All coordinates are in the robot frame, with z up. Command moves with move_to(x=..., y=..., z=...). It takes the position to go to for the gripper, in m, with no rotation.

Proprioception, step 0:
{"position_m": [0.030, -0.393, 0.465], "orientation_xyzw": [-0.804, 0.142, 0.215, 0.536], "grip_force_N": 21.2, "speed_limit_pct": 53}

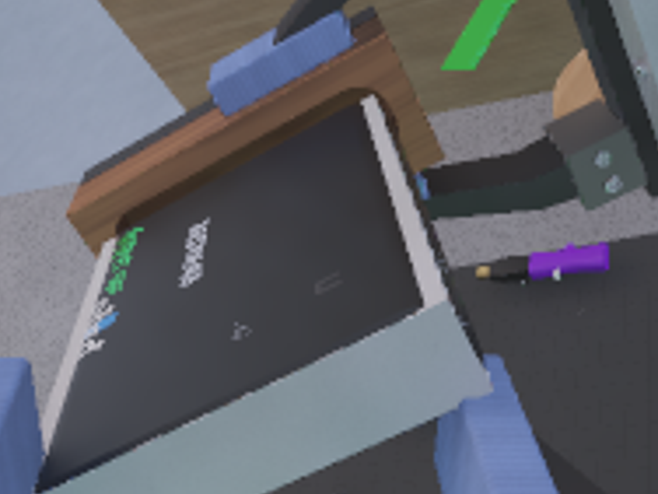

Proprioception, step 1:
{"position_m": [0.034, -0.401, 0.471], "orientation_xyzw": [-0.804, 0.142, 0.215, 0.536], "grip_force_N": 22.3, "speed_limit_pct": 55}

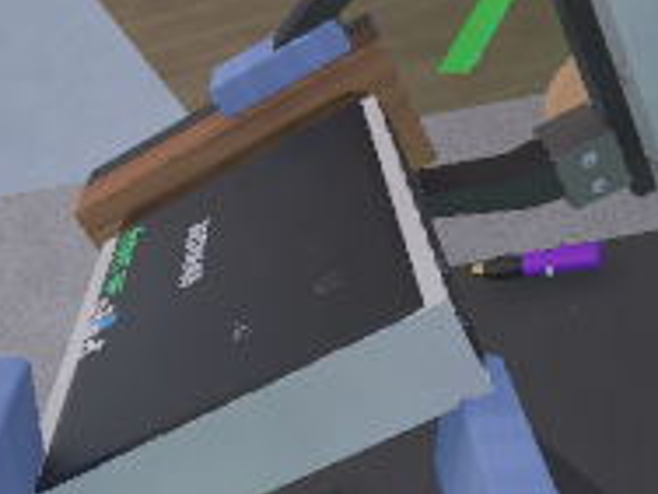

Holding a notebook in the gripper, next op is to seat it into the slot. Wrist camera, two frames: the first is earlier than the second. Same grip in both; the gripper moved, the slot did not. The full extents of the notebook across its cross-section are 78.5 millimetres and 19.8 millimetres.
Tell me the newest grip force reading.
22.3 N
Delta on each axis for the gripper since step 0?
[0.004, -0.008, 0.006]
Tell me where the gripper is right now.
[0.034, -0.401, 0.471]
